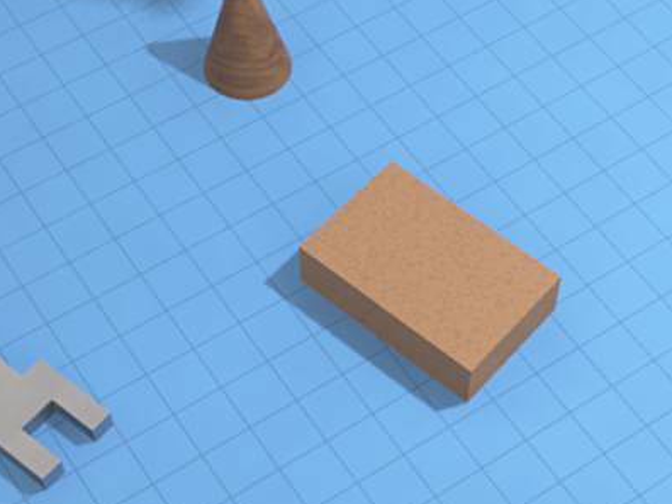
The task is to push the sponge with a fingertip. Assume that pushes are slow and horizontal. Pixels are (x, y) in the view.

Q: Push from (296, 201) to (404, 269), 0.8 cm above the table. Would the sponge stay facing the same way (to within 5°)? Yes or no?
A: Yes
